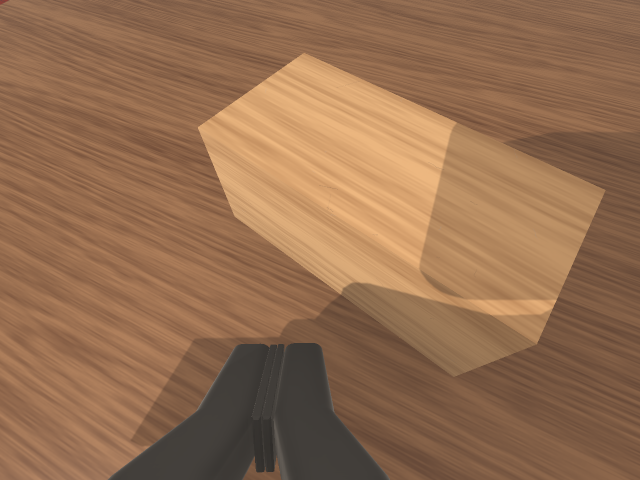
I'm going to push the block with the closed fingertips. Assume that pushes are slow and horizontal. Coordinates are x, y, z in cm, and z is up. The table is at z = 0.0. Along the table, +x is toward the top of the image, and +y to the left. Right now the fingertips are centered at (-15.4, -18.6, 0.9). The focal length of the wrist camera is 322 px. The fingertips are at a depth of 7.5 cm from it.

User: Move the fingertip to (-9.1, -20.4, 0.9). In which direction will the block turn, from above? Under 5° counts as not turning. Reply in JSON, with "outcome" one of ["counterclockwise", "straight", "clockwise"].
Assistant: {"outcome": "clockwise"}

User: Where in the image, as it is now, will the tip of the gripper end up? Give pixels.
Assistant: (347, 162)

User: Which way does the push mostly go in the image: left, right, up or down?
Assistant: up

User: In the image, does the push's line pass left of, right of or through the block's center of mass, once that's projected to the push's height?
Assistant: Left of it

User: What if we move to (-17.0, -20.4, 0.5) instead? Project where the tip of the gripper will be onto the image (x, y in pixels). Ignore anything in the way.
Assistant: (357, 443)

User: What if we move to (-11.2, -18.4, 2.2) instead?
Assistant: (277, 188)
